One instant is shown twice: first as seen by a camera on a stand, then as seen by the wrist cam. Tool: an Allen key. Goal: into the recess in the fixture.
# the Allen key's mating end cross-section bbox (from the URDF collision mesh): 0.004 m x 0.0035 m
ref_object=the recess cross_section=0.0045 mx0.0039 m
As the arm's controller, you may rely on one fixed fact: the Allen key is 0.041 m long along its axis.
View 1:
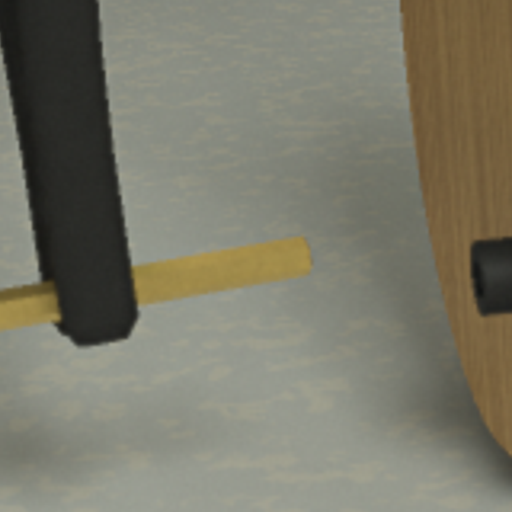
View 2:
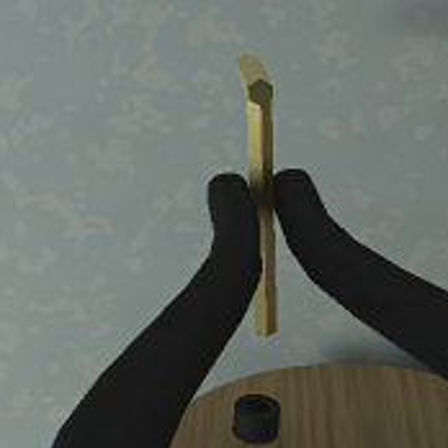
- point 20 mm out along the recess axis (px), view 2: (267, 300)
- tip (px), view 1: (307, 255)

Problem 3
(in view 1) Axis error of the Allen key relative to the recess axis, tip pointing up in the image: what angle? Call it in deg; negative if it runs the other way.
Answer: 3.5

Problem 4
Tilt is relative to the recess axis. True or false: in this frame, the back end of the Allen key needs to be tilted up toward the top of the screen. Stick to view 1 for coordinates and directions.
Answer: True
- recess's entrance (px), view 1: (478, 278)
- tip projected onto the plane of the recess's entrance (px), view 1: (475, 235)
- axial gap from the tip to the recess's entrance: 16.9 mm
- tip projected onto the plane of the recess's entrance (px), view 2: (256, 422)
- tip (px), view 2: (265, 331)
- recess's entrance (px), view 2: (257, 406)
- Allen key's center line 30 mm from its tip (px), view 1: (9, 308)

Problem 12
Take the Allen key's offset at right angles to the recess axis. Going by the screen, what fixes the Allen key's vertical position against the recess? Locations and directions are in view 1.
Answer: Bring it lower

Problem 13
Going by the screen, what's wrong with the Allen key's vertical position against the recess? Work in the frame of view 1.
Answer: It's high
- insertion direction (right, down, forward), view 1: [0.99, -0.11, 0.13]

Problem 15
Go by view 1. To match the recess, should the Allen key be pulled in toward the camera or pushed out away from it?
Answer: Pushed out

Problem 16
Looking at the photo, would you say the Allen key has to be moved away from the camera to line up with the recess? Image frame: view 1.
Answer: Yes

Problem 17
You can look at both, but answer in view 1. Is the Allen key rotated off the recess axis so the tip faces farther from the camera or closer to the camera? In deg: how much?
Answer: farther, 5.4°
